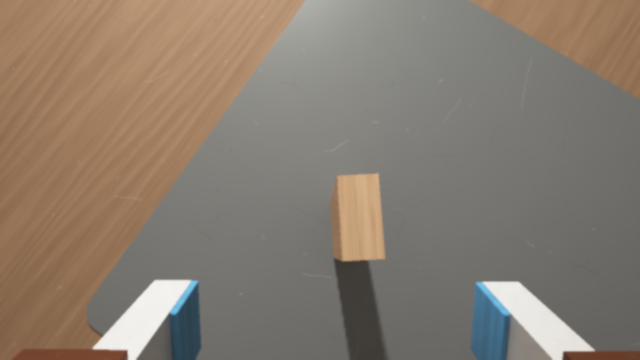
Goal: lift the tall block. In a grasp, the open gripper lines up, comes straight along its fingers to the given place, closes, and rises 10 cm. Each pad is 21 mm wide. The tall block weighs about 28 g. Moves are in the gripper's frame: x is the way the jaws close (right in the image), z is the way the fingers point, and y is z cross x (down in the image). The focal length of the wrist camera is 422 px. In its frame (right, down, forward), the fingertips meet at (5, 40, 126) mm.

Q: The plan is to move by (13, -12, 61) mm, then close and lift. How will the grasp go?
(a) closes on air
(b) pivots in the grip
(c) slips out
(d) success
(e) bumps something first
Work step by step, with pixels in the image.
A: Open fingertips: (267, 218) and (454, 219)
Their height above the table: 66 mm
Way in: clear.
The fingers overlap it by 28 mm from their tips.
Width at the pads: 16 mm
Once gripped, the pads press on it head-on.
Weight: about 28 g
Center of mass: (351, 224)
The pads can hold that.
Answer: d

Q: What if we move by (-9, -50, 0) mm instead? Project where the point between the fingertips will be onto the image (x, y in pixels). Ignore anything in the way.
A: (307, 147)

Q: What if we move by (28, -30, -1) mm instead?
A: (438, 219)

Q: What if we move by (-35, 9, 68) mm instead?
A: (253, 259)
